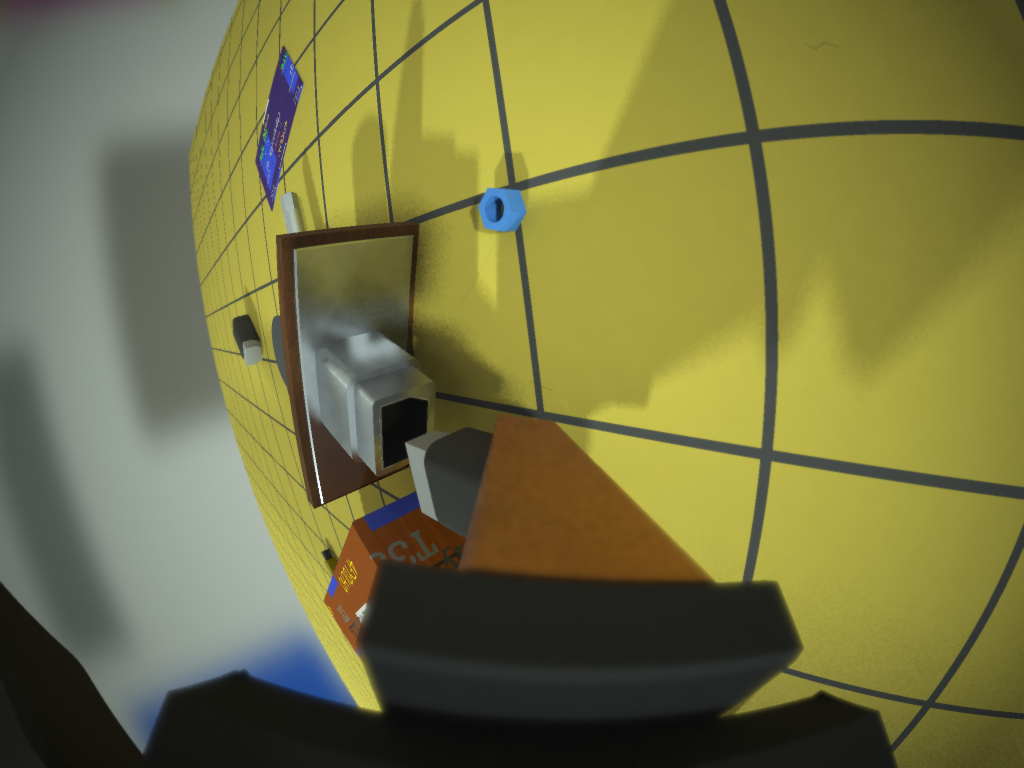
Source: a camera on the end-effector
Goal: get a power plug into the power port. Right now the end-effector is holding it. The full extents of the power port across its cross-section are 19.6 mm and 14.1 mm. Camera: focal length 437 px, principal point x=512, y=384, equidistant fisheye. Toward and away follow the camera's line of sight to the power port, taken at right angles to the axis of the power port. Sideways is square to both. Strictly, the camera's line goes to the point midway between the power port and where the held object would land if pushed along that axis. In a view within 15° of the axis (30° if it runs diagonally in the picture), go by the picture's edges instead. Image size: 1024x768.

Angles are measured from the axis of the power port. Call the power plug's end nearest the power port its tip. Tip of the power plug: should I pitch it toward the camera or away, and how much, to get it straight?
Toward, 17°
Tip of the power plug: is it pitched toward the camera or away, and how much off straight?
Away, 17°
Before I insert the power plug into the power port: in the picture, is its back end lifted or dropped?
Lifted
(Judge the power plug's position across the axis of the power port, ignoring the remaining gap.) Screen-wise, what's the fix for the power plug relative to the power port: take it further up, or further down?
Take it further up on the screen.
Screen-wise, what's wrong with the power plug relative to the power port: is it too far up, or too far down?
It's too far down on the screen.
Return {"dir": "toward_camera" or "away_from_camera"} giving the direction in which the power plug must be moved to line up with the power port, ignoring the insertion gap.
{"dir": "toward_camera"}
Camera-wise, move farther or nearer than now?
Nearer
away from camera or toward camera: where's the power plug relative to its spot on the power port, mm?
away from camera, 4.5 mm
